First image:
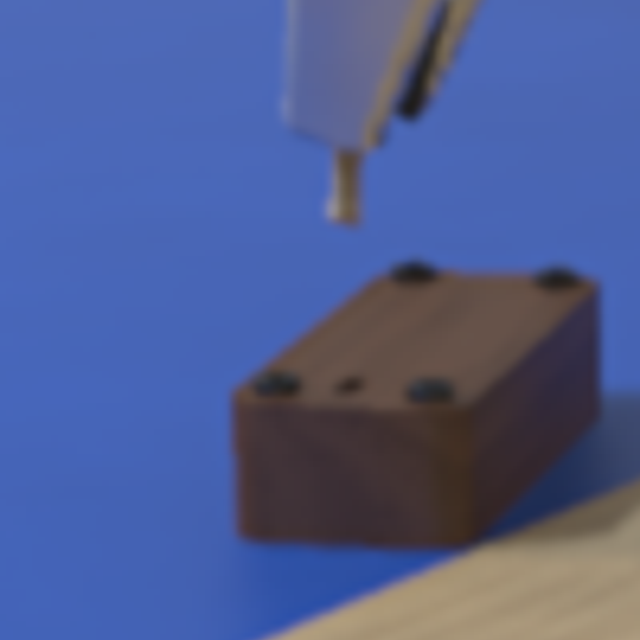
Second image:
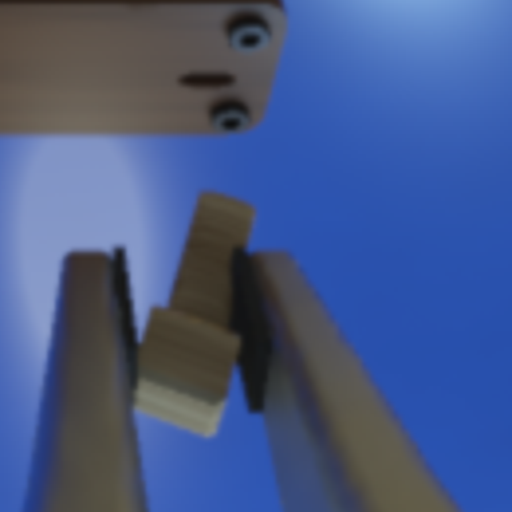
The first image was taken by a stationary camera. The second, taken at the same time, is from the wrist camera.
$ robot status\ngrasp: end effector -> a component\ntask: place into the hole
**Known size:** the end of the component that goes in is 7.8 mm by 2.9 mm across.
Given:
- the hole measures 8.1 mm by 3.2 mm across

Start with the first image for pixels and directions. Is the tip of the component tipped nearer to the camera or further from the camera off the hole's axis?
nearer
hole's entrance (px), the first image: x=351, y=385
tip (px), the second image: x=227, y=201
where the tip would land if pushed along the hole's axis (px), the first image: x=350, y=385
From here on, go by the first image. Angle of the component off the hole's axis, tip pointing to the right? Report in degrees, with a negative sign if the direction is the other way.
-4
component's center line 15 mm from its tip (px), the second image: x=201, y=302
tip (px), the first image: x=345, y=222
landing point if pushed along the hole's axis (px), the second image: x=207, y=80
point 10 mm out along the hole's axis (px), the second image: x=216, y=137
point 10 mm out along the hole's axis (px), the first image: x=348, y=304
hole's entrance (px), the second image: x=207, y=80
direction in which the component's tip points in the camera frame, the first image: [-0.03, 0.99, -0.13]
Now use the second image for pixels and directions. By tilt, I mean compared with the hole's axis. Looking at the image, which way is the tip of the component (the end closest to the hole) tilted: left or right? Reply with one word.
right
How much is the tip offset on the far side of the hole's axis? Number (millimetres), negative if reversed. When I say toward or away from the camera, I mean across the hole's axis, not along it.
0.0
